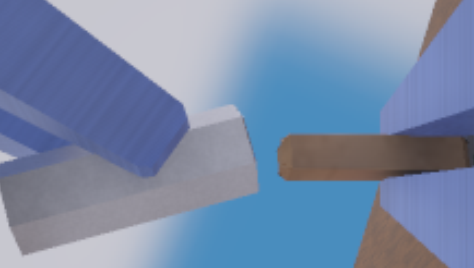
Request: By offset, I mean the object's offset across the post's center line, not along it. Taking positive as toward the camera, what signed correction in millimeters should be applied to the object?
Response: +3.1 mm

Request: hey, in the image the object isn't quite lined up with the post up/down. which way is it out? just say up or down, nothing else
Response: up

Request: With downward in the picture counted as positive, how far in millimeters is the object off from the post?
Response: -1.6 mm

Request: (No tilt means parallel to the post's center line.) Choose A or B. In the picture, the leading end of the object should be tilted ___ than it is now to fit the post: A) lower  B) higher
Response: A

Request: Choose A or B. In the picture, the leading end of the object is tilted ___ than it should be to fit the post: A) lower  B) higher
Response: B
